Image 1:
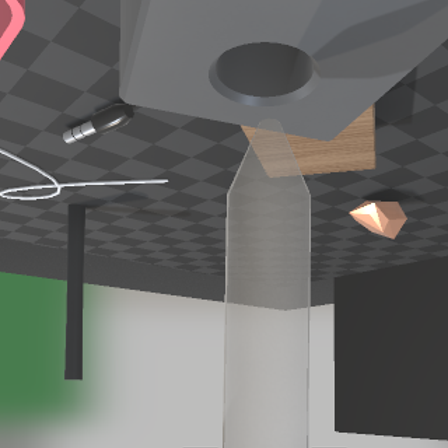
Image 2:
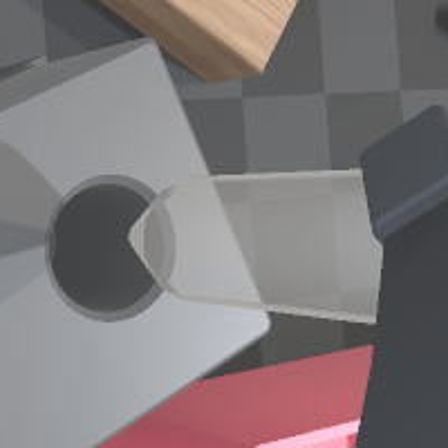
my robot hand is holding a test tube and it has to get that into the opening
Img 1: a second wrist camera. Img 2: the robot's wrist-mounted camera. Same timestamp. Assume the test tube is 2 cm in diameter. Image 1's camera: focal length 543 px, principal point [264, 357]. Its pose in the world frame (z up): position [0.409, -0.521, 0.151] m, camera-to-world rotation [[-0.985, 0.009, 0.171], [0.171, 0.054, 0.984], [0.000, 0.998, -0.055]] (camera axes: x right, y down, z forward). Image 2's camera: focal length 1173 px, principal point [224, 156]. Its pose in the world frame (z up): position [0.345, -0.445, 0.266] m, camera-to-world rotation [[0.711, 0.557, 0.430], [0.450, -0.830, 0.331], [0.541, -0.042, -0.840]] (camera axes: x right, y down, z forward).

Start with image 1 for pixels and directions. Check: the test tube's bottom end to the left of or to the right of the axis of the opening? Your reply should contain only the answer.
Right
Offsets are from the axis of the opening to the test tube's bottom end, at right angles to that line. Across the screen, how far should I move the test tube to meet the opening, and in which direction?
1.3 mm to the left
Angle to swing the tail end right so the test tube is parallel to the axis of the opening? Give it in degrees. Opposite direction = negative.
1
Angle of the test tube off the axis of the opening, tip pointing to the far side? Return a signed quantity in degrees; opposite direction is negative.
0
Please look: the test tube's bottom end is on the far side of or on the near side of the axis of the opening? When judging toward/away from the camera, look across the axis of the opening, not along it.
Far side
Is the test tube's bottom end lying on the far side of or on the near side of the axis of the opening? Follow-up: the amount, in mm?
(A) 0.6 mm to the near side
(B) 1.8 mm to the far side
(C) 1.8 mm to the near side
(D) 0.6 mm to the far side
B
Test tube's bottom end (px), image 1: [269, 123]
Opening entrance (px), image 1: [264, 77]
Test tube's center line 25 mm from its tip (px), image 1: [268, 226]
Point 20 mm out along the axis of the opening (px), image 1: [264, 160]
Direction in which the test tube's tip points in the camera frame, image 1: [0.01, -1.00, 0.05]
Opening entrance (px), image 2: [112, 247]
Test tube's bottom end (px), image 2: [141, 236]
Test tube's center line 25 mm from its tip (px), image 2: [221, 239]
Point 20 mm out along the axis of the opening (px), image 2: [168, 250]
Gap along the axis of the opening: 10.3 mm
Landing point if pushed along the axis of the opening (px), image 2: [114, 235]
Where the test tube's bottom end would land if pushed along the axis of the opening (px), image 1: [269, 82]
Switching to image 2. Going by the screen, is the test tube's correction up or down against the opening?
The correction is down on the screen.
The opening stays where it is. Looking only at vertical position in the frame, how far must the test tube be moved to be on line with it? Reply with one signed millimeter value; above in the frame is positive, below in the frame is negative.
-2.2 mm
